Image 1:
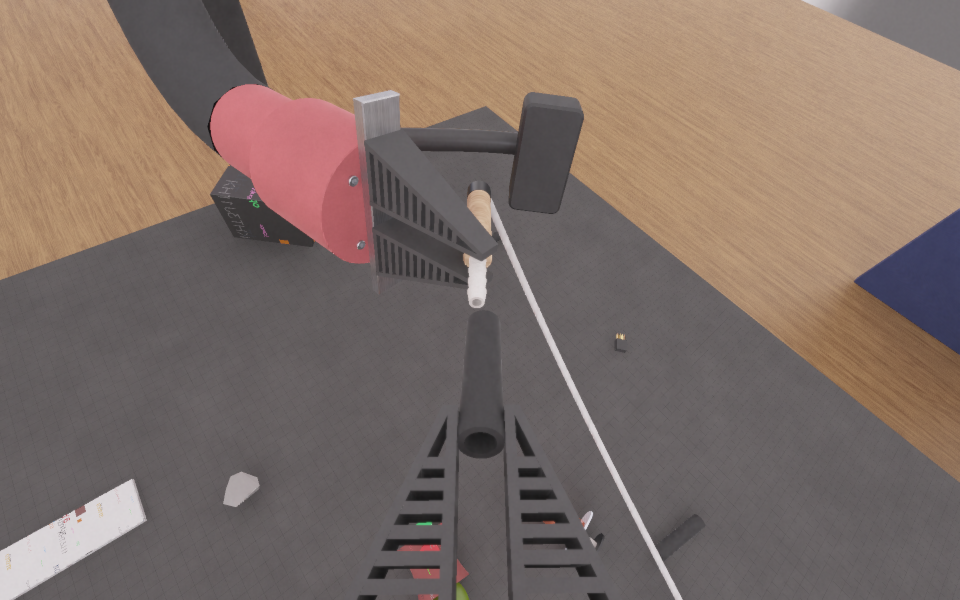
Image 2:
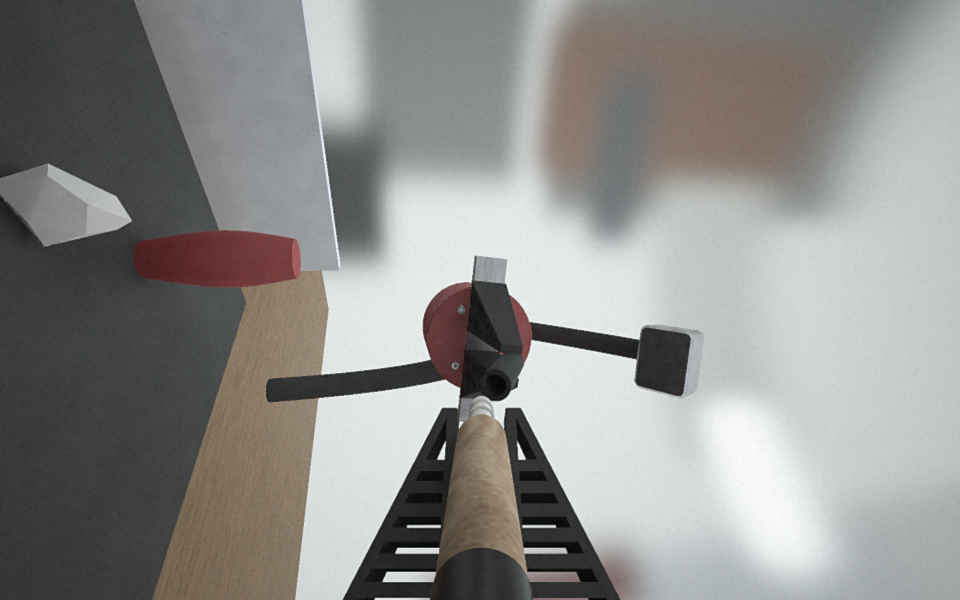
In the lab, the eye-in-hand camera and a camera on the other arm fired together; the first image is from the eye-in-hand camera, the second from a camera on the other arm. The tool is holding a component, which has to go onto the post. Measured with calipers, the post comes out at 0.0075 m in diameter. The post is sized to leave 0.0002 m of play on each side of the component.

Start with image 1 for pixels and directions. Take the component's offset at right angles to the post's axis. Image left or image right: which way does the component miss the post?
Image right

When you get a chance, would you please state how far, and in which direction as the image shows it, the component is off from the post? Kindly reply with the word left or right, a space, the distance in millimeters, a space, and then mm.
right 3 mm

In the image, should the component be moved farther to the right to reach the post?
No

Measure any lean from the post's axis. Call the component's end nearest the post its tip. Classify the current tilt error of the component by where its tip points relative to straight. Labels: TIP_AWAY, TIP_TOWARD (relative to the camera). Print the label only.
TIP_AWAY

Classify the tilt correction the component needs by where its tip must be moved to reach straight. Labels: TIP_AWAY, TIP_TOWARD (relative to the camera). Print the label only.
TIP_TOWARD

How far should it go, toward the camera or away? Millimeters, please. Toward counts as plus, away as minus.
-5 mm

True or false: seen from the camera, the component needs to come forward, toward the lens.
False

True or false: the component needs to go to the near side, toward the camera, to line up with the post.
False
